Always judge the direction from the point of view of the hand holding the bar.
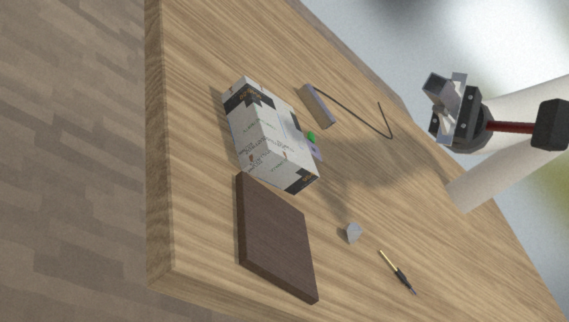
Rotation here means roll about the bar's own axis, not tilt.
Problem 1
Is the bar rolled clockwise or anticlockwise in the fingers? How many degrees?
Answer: Anticlockwise, 16.8 degrees
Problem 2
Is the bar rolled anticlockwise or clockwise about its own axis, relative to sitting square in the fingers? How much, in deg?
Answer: Anticlockwise, 16.8 degrees
